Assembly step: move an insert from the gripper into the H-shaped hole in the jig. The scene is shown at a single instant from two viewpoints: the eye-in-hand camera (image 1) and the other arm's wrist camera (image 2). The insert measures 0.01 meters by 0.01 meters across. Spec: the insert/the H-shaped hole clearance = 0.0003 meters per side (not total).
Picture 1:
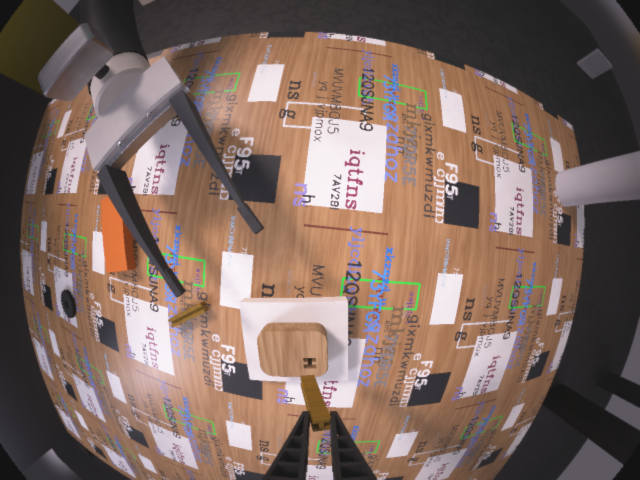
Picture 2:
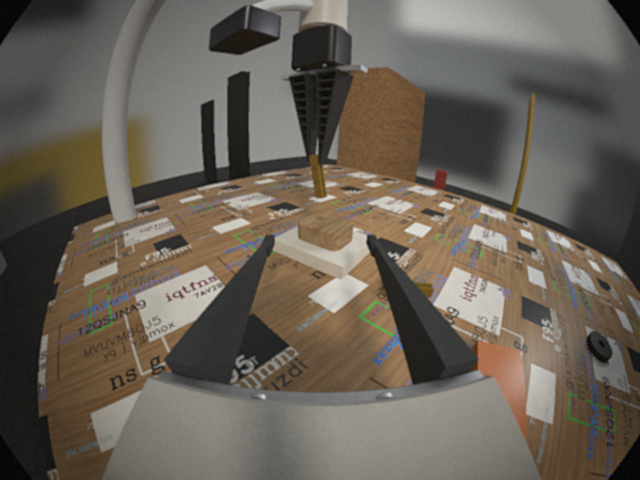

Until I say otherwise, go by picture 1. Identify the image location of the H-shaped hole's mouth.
(309, 363)
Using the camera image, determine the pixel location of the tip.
(307, 380)
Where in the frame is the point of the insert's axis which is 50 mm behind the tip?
(322, 425)
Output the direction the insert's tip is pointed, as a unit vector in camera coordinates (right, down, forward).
[-0.20, 0.03, 0.98]
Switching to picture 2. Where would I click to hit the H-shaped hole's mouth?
(319, 218)
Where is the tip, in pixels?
(321, 197)
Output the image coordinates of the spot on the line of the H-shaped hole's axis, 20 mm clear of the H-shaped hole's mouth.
(320, 202)
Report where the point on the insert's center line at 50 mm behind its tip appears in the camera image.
(315, 154)
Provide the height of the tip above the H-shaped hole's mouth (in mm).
25.6 mm
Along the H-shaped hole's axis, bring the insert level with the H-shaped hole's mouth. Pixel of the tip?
(320, 218)
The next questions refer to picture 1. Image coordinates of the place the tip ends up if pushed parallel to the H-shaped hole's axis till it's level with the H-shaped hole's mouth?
(308, 363)
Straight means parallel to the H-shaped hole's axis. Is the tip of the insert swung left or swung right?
It's swung left.
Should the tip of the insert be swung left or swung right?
It should be swung right.
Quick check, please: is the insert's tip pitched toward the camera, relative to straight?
No
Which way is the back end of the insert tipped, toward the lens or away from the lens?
Toward the lens
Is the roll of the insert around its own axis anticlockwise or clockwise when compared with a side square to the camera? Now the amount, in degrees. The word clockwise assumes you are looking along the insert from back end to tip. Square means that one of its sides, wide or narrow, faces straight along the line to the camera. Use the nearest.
Clockwise, 13°
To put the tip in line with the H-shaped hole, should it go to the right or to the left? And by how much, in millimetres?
Right, 1.0 mm
